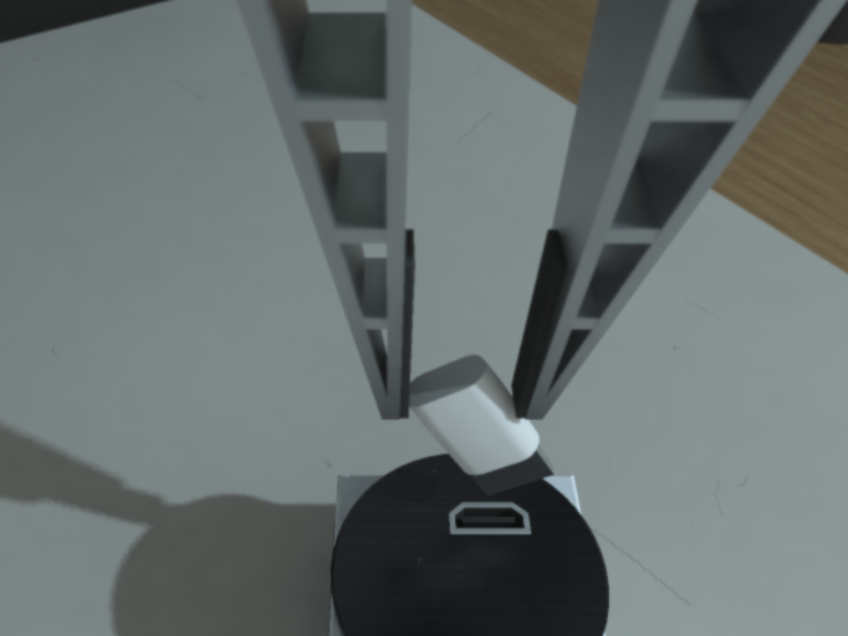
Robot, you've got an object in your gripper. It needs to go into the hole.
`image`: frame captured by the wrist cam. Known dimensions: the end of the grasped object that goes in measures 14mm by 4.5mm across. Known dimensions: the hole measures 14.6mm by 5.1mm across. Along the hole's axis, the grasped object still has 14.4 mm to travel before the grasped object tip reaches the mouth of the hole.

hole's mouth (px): (489, 518)
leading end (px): (519, 476)
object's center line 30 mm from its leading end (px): (447, 385)
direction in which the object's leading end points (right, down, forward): [0.53, 0.60, 0.60]
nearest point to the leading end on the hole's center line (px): (497, 484)
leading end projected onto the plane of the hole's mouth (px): (509, 511)

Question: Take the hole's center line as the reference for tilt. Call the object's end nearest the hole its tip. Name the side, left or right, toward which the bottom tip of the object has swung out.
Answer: right

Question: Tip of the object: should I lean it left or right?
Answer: Left.

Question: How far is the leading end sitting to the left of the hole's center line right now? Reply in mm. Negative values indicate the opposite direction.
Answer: -3.6

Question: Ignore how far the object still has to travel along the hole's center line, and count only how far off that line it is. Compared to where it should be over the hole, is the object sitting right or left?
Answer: right

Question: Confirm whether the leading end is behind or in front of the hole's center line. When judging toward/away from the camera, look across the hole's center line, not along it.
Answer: behind

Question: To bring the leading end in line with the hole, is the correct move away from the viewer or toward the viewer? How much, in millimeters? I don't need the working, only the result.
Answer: toward, 3.0 mm
